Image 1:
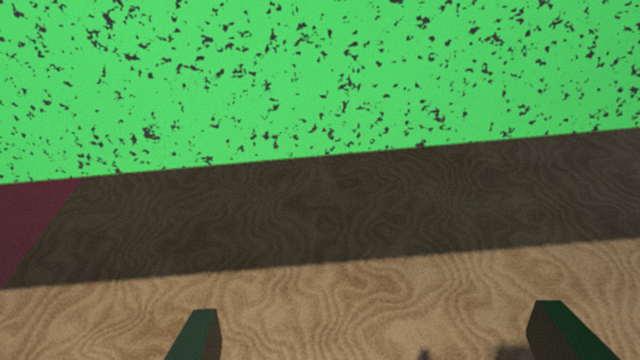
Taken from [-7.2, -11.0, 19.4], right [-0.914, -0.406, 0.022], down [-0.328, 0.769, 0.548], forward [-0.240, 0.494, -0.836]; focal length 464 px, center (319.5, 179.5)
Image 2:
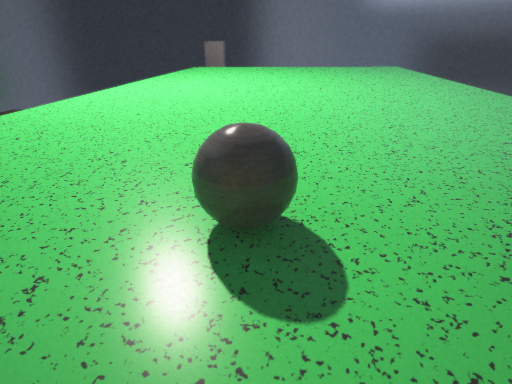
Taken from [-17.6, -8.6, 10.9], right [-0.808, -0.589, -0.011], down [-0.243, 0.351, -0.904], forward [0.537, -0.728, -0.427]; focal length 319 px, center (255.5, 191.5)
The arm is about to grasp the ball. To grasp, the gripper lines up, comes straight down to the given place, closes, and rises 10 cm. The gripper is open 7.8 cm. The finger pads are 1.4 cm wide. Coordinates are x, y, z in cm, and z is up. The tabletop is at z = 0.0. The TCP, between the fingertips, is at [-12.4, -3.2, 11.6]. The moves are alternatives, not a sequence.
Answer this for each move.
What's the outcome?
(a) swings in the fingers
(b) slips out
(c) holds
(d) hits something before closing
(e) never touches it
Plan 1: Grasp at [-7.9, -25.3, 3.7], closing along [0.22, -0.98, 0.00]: d
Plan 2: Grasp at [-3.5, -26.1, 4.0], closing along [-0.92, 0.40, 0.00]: d
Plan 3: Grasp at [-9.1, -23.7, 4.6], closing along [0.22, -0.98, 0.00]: b
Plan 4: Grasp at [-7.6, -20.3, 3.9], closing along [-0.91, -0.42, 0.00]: b
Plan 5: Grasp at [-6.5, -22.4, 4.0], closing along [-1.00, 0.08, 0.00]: c
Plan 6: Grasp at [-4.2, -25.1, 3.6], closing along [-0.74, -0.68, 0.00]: b
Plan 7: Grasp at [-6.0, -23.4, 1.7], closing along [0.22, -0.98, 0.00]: c
